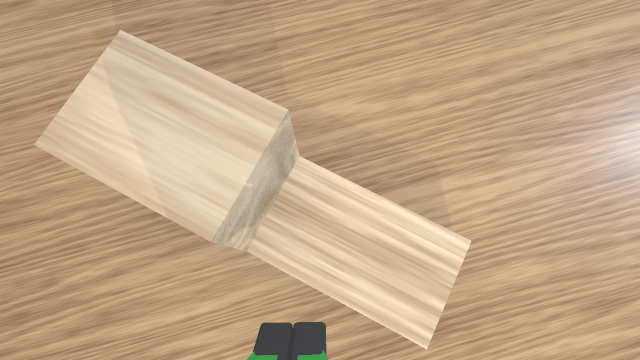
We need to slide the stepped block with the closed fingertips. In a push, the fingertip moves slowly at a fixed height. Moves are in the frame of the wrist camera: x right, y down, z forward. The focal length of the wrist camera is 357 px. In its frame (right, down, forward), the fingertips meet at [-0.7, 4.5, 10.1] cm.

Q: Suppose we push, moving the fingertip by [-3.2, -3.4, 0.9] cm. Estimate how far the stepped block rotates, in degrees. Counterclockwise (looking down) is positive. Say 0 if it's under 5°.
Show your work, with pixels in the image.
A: The push goes from [293, 337] to [193, 214].
In the image, it goes mostly up.
The center of mass is at [242, 183]. Projected to the push's height, it's at [225, 165].
The push's line passes left of the center of mass.
Pushing up, left of the center of mass, turns it clockwise.
Answer: -10
